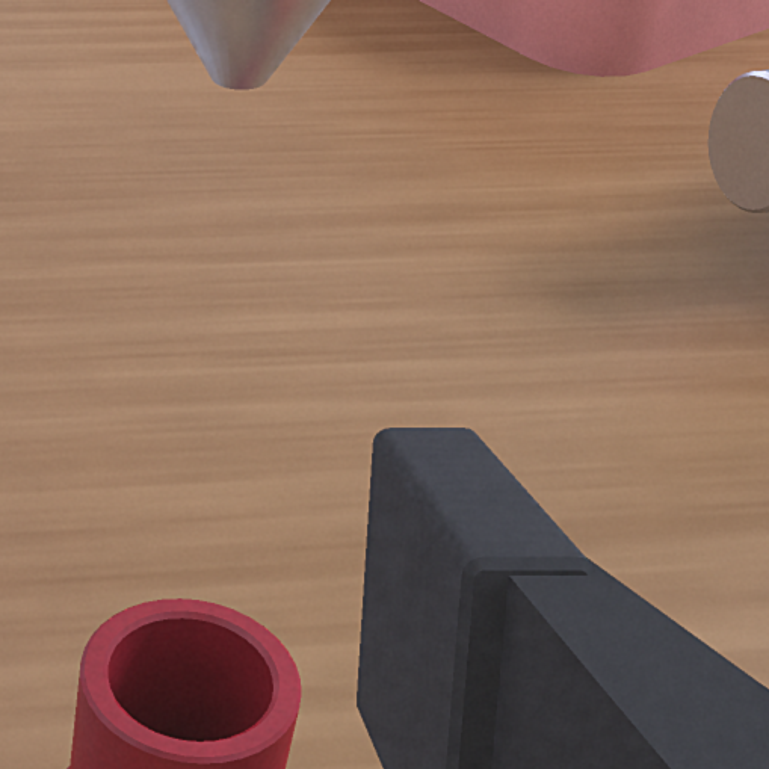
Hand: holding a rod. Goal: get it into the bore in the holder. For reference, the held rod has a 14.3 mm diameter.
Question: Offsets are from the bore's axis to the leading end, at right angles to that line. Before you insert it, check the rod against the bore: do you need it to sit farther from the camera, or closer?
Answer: Closer
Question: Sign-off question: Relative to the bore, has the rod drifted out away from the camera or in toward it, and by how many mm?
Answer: Out away from the camera, 8.0 mm
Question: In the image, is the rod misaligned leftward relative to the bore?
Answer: Yes
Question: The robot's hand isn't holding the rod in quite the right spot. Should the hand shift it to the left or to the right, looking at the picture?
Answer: It should shift it to the right.
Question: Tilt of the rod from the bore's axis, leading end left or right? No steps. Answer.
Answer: Right
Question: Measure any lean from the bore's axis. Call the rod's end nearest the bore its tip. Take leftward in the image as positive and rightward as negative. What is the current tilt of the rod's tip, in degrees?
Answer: -3°
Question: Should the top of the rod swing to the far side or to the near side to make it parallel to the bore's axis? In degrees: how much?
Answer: 2 degrees to the near side
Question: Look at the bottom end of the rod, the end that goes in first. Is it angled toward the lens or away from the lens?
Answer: toward
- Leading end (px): x=239, y=77
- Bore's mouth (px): x=191, y=673
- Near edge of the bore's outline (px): x=182, y=736
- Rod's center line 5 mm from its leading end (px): x=244, y=14
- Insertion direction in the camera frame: [-0.05, 0.78, 0.63]
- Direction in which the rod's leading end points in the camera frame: [0.00, 0.80, 0.60]
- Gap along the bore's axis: 56.1 mm
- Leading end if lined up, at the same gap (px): x=279, y=134
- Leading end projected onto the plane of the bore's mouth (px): x=163, y=607
